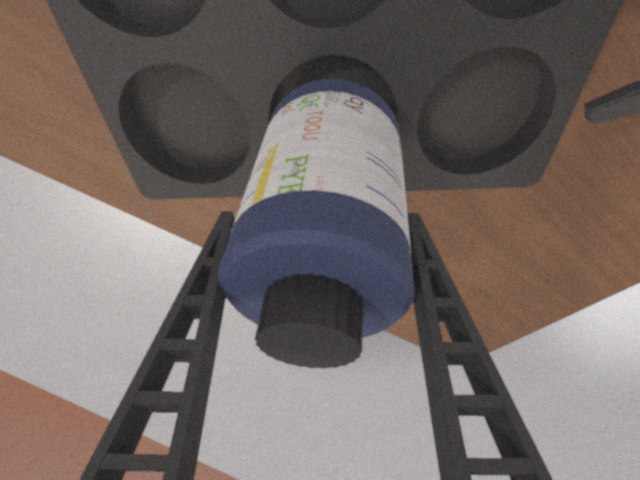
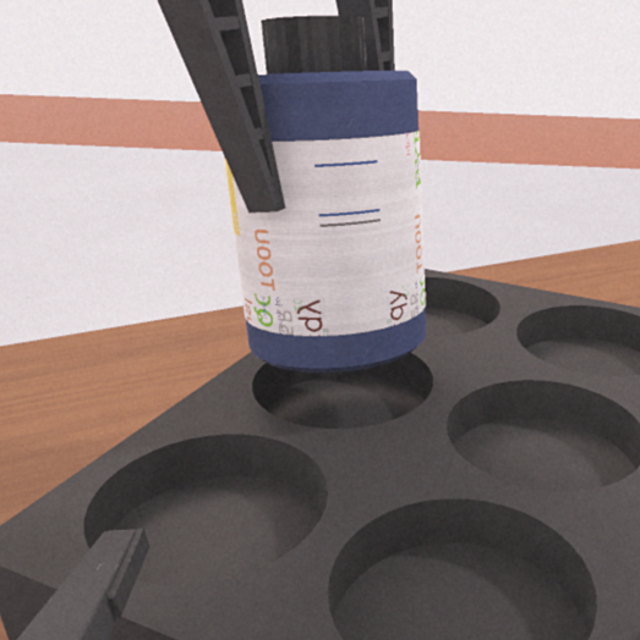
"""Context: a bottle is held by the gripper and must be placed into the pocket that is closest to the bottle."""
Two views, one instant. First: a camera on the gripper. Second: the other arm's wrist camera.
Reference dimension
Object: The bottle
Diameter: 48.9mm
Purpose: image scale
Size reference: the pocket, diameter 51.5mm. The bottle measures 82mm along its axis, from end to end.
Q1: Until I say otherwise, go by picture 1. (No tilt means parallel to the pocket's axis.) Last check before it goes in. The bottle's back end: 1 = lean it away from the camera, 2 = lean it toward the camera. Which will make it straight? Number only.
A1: 2

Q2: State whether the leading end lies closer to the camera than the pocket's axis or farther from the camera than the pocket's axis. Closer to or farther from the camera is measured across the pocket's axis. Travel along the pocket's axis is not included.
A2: farther

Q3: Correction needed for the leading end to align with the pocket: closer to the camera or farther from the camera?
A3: closer

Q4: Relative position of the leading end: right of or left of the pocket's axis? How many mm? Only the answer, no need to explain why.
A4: 0.0 mm

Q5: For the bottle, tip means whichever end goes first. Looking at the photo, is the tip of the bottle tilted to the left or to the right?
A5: To the right.

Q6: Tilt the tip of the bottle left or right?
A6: Left
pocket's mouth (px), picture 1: (332, 124)
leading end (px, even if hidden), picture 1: (333, 141)
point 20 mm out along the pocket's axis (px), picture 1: (333, 149)
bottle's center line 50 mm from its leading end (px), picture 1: (321, 241)
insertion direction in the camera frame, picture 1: [0.01, -0.69, 0.73]
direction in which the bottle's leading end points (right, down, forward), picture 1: [0.10, -0.76, 0.65]
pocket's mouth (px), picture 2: (343, 379)
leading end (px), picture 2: (339, 342)
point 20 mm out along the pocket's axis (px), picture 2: (341, 315)
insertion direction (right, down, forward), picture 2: [-0.03, 0.88, 0.48]
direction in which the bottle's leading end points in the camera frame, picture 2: [0.03, 0.93, 0.36]
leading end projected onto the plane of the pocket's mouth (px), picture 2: (340, 378)
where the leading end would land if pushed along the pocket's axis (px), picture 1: (332, 127)
